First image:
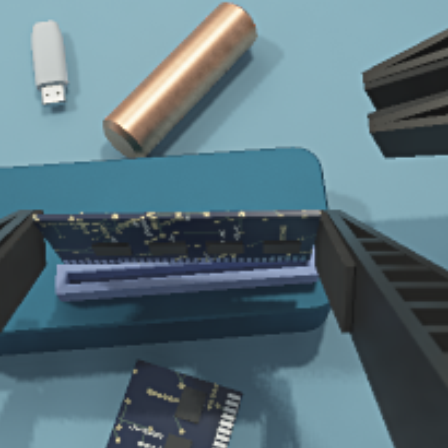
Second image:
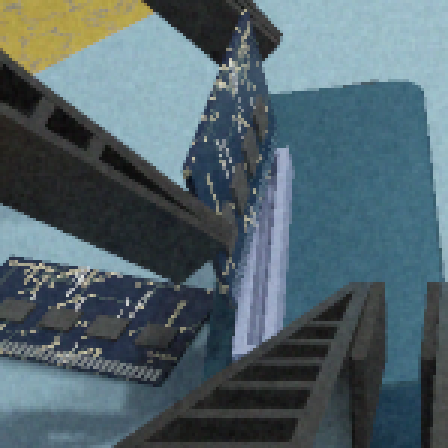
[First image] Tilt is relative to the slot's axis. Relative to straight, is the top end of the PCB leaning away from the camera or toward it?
It leans 2 degrees toward the camera.

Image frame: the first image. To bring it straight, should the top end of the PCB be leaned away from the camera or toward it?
Lean it 2 degrees away from the camera.

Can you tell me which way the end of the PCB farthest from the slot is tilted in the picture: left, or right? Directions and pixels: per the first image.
Left

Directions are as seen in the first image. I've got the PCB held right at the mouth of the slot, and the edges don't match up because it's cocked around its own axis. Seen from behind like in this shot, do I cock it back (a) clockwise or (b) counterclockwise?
b

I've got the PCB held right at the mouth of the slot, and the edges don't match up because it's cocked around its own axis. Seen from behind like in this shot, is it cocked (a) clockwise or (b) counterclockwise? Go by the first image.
a
